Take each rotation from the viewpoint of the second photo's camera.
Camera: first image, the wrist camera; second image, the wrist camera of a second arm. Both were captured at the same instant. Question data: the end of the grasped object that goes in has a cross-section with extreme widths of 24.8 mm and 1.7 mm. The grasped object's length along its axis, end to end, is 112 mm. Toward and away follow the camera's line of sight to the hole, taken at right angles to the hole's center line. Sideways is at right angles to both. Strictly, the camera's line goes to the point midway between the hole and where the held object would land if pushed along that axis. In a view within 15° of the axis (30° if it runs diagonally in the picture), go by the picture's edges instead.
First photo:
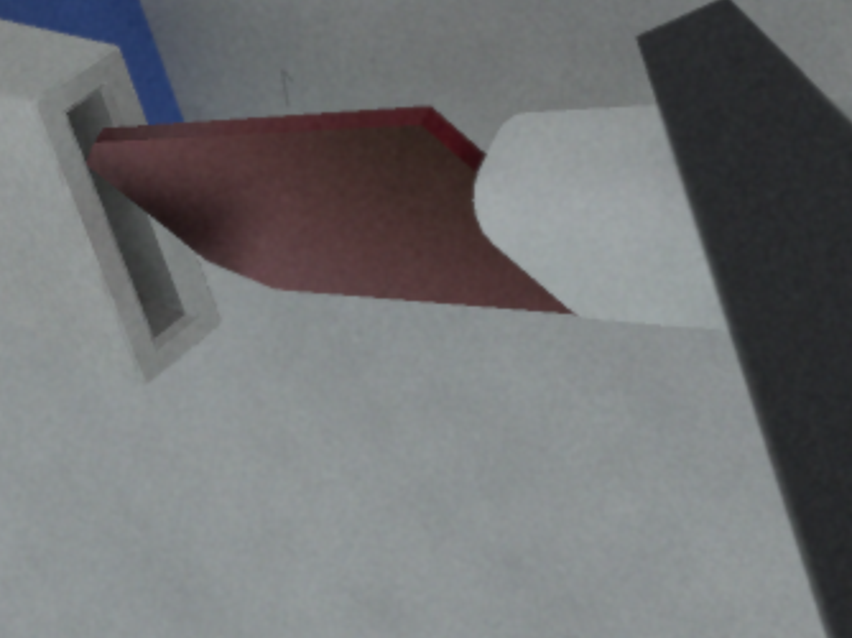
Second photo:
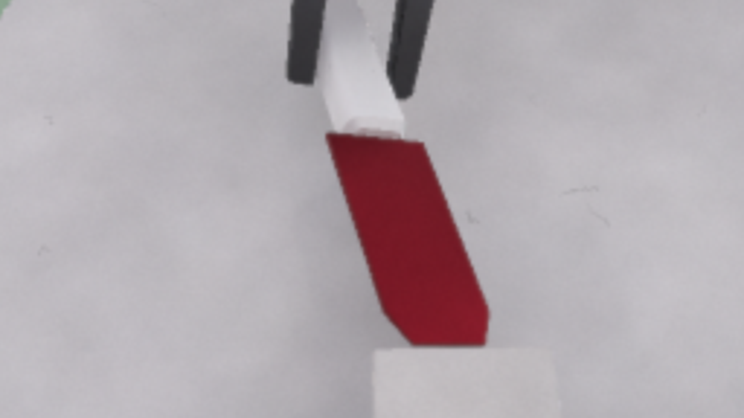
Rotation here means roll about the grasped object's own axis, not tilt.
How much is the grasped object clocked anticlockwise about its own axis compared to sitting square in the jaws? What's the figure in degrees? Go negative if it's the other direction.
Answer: -10

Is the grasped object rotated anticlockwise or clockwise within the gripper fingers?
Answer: Clockwise

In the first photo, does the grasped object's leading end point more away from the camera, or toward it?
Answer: Away
